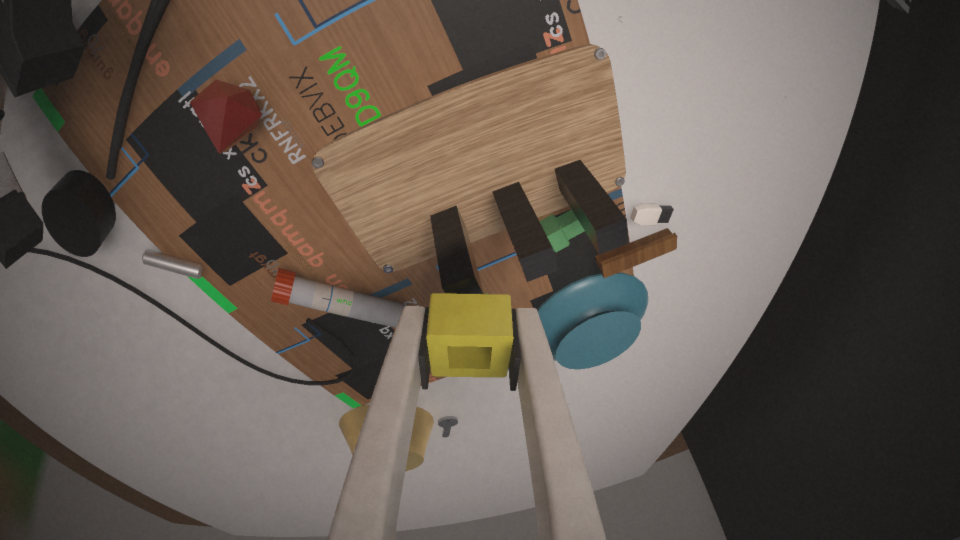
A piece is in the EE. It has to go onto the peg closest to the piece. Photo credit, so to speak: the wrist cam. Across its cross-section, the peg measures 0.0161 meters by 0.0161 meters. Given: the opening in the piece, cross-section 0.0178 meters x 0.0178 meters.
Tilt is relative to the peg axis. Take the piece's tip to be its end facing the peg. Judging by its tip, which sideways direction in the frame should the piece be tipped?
Left

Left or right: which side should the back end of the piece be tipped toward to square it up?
Right

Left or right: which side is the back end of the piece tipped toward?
Left

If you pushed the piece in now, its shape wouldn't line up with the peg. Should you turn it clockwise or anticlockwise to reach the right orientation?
Turn it anticlockwise.

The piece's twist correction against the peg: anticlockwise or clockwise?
The twist correction is anticlockwise.

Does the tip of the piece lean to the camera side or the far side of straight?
It leans to the camera side, by 1.9°.

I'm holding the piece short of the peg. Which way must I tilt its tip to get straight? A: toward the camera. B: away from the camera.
B
